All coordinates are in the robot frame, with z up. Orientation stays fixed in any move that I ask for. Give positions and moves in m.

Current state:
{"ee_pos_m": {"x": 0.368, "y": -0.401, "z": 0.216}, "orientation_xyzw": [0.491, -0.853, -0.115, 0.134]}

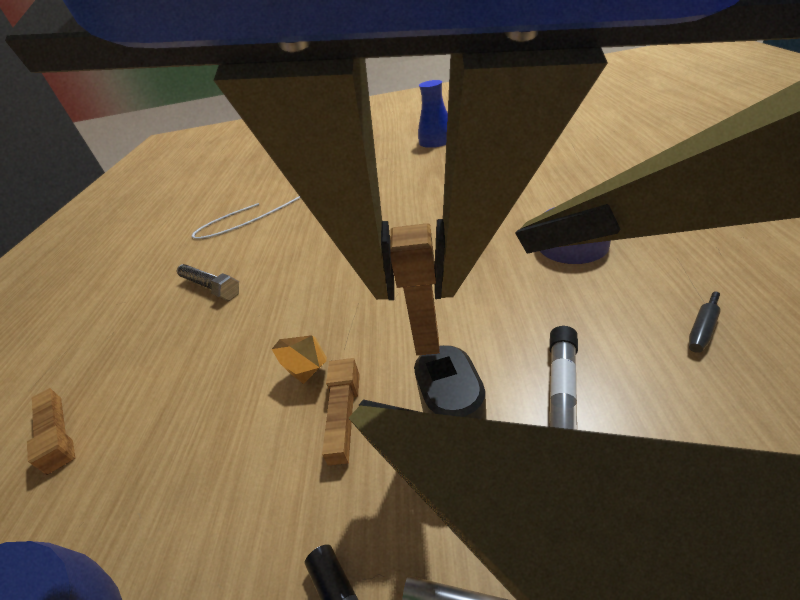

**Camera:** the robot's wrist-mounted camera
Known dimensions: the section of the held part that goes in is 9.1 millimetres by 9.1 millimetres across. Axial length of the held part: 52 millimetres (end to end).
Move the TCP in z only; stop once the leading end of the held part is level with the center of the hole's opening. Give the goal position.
{"x": 0.368, "y": -0.401, "z": 0.210}
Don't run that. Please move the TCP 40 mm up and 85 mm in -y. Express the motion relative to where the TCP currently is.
{"x": 0.000, "y": -0.085, "z": 0.040}
